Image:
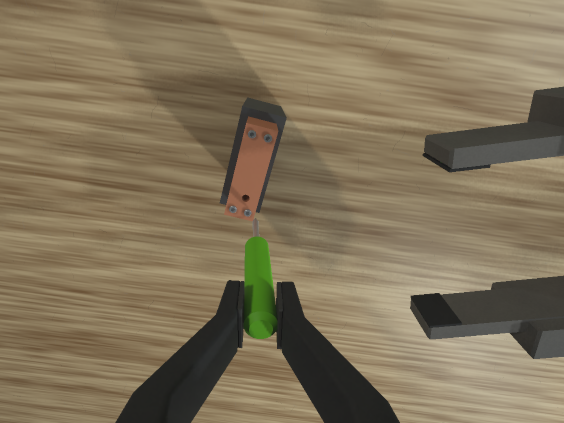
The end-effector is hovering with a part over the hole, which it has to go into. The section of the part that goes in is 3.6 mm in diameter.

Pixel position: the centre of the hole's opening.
(245, 198)
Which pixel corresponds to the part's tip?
(255, 218)
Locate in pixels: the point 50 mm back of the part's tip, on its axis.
(257, 262)
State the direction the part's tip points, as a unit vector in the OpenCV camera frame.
[-0.01, -0.32, 0.95]
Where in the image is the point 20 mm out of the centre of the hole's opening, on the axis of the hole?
(243, 211)
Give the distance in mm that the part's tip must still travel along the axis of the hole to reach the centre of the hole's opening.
4.6 mm
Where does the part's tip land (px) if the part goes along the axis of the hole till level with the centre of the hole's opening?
(255, 215)
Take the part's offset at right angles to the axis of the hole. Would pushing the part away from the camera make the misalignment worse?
Yes
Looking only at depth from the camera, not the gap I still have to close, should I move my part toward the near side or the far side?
Toward the near side.
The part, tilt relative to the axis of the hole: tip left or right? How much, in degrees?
Left, 3°
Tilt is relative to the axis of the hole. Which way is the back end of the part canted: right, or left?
It's canted right.
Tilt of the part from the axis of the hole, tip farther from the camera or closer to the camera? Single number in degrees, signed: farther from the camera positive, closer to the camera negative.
2
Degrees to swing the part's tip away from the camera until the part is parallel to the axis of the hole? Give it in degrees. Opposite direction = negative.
-2
